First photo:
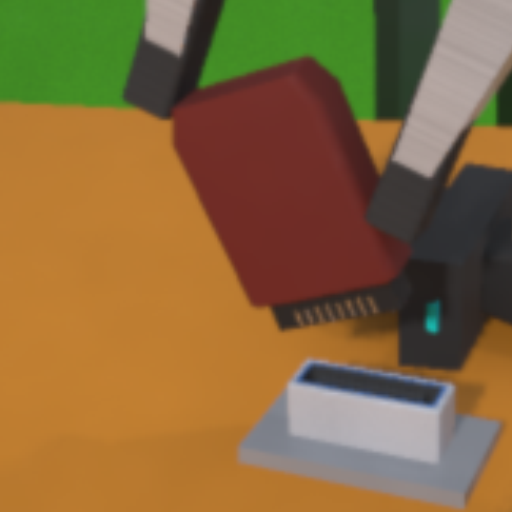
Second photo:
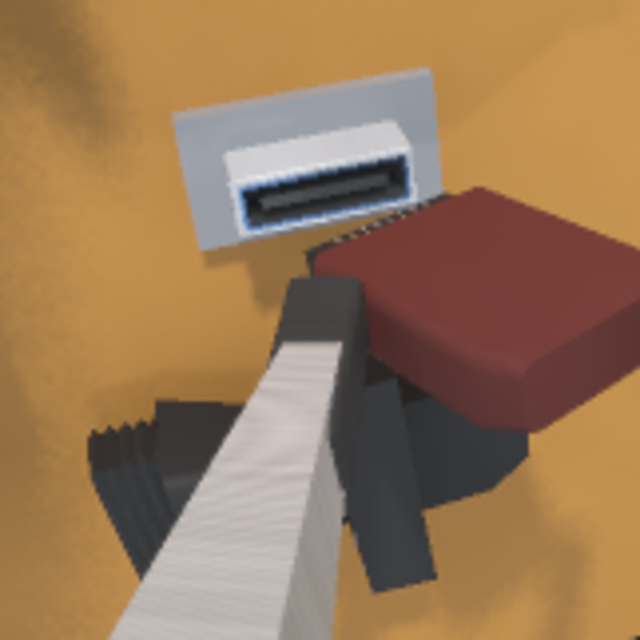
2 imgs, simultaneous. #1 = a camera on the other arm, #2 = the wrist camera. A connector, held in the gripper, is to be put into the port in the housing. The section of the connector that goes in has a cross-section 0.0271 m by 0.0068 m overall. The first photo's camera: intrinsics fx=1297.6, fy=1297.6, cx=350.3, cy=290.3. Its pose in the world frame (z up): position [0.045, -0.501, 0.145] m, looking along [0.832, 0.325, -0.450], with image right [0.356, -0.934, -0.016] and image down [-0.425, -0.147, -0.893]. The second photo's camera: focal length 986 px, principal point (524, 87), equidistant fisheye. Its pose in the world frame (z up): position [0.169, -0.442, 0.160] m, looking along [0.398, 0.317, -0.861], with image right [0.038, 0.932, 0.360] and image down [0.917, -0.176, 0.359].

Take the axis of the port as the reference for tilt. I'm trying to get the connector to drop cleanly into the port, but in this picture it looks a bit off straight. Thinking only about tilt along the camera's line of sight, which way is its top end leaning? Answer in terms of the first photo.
Away from the camera
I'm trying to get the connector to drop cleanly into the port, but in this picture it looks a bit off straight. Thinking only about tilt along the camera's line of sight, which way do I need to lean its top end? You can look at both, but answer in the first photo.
Toward the camera
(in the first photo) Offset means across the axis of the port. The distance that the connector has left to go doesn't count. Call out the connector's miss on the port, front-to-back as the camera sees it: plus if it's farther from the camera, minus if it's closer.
+4.4 mm
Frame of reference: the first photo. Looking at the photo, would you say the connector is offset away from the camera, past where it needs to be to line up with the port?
Yes
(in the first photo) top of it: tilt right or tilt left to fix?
right
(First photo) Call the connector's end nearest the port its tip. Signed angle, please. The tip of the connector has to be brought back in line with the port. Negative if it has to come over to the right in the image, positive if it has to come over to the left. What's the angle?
21.4°
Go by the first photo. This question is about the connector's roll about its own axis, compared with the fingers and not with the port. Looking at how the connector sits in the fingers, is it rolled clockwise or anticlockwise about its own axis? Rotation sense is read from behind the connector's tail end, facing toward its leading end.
Anticlockwise
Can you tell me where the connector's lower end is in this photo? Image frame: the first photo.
(345, 312)
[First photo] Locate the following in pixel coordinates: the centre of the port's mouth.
(370, 384)
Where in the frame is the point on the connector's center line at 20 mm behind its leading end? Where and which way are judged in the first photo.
(304, 222)
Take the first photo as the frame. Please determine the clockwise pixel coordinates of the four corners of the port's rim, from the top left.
(312, 363), (443, 387), (432, 405), (298, 381)
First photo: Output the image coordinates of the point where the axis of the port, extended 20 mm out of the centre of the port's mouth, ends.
(369, 292)
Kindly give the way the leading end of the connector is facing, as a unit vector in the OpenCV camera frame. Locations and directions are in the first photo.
[0.38, 0.84, 0.39]
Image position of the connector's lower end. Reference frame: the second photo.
(381, 238)
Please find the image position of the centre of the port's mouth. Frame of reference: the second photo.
(326, 193)
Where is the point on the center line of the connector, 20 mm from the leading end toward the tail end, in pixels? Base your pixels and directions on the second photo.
(458, 280)
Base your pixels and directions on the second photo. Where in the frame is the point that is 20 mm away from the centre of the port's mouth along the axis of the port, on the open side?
(351, 253)
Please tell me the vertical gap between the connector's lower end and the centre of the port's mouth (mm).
13.6
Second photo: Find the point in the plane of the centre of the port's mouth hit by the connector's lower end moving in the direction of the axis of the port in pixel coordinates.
(362, 199)
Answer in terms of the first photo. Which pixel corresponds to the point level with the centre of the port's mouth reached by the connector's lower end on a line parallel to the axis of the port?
(346, 372)
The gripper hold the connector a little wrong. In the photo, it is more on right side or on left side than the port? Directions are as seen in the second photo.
Right side
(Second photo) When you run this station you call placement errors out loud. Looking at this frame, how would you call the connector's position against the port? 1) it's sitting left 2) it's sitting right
2
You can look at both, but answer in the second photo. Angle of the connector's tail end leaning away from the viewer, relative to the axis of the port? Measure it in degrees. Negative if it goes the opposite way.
-0.6
